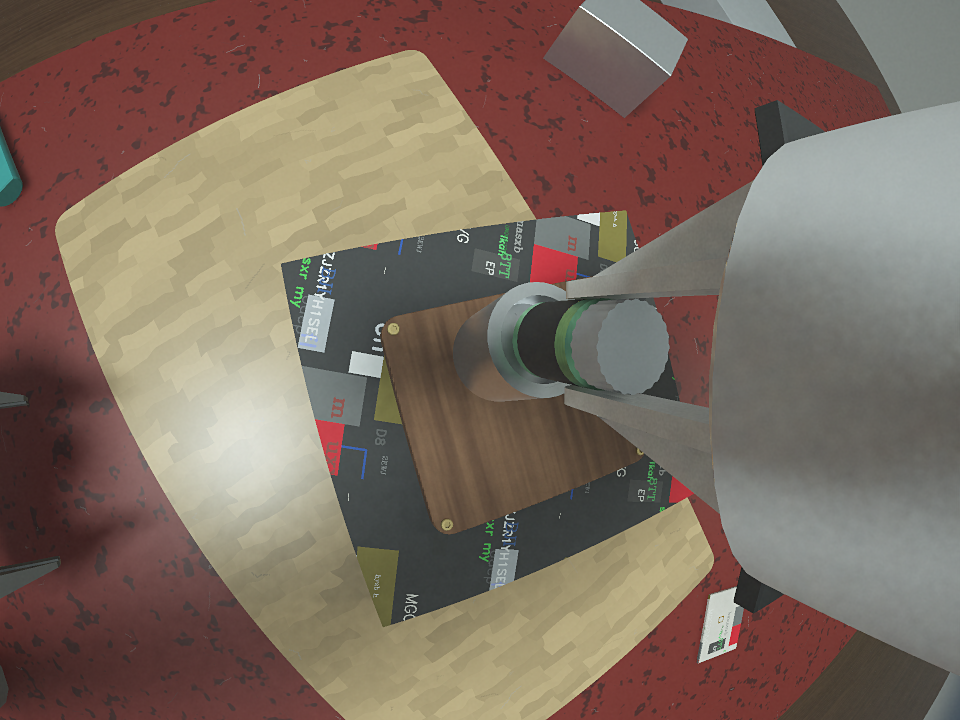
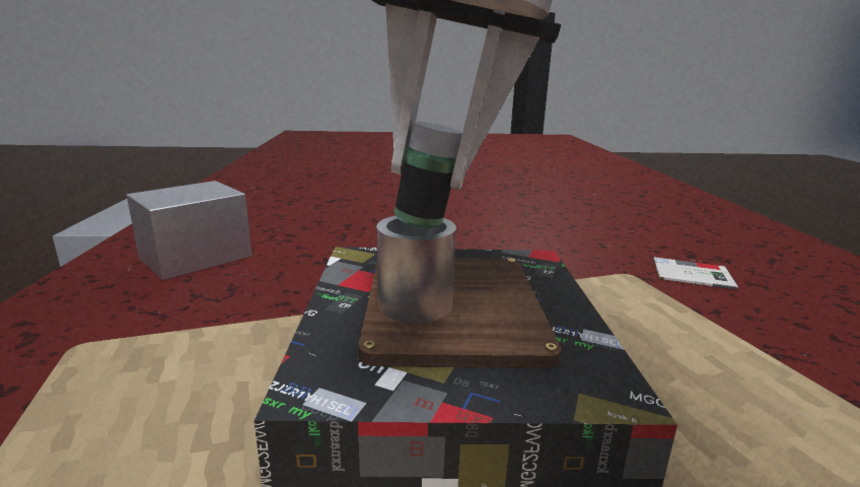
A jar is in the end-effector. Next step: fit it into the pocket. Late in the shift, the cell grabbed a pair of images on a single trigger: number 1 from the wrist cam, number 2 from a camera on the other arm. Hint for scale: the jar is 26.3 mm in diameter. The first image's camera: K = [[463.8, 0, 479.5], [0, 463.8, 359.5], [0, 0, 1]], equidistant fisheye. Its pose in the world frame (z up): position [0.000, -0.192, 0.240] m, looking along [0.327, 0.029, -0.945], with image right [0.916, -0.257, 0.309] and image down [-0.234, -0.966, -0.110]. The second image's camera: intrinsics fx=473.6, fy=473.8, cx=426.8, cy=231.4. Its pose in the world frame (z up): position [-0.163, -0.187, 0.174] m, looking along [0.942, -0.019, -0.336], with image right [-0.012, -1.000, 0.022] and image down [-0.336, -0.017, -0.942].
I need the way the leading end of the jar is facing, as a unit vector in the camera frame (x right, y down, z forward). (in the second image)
[-0.21, 0.92, 0.32]

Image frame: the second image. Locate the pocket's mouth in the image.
(416, 225)

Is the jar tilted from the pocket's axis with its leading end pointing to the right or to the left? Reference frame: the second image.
left

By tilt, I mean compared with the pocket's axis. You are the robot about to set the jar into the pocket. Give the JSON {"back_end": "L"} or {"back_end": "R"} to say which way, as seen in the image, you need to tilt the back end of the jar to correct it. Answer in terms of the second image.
{"back_end": "L"}

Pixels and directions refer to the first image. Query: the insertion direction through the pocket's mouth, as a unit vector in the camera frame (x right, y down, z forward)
[-0.31, 0.11, 0.94]

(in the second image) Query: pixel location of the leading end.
(417, 220)

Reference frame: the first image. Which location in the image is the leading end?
(544, 339)

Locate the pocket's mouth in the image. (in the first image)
(543, 338)

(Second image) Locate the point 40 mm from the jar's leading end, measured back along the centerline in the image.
(434, 145)

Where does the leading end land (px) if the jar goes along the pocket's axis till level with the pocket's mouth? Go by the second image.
(417, 227)

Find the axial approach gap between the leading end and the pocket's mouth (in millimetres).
4 mm

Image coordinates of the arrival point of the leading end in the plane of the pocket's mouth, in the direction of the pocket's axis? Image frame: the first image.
(539, 341)

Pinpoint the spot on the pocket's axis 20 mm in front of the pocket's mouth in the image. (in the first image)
(569, 329)

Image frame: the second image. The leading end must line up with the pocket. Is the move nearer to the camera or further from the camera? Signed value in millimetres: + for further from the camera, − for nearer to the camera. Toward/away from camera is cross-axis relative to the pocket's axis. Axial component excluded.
+2

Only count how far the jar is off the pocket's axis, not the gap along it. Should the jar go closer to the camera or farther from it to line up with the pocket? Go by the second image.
Farther

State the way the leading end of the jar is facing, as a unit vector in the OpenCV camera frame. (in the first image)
[-0.36, -0.08, 0.93]

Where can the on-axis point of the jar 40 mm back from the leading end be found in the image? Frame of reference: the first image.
(613, 345)

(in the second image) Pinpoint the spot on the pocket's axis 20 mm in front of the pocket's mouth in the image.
(417, 189)

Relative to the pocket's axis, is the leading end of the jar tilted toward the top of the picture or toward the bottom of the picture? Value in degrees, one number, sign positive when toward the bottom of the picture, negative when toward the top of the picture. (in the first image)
-11
